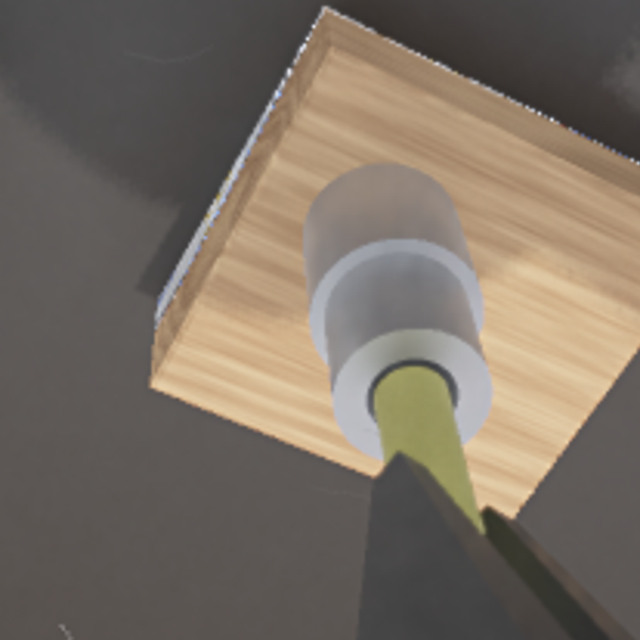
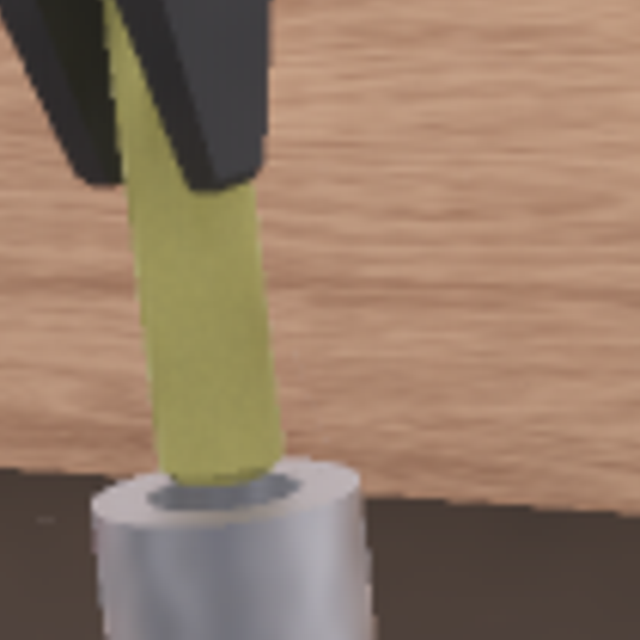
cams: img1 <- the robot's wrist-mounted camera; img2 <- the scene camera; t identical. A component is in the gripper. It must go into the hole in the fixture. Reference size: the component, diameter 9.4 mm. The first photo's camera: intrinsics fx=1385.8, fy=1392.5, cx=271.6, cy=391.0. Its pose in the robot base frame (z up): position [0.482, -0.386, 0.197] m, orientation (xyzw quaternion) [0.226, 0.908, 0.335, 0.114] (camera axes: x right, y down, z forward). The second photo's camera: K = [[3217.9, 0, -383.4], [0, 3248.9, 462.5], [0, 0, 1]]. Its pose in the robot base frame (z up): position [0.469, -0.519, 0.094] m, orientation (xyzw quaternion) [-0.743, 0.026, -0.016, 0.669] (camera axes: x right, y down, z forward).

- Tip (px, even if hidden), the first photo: [410, 393]
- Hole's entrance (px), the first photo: [412, 398]
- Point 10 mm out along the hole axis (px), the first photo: [421, 444]
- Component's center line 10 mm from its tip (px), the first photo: [420, 440]
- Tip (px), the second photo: [223, 475]
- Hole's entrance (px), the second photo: [223, 491]
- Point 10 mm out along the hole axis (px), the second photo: [210, 362]
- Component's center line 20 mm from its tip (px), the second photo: [192, 211]
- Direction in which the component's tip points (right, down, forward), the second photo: [0.15, 0.97, 0.19]
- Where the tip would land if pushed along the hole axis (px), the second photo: [225, 497]
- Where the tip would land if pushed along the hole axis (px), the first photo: [408, 386]
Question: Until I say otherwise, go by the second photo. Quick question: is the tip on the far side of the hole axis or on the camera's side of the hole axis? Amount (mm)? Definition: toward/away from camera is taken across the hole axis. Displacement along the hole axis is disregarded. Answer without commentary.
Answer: Camera's side, 2 mm
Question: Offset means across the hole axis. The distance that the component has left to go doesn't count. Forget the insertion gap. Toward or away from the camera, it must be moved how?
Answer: Away from the camera
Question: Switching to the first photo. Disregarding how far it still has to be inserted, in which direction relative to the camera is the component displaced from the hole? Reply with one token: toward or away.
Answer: toward
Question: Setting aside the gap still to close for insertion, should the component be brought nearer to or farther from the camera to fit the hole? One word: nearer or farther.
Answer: farther
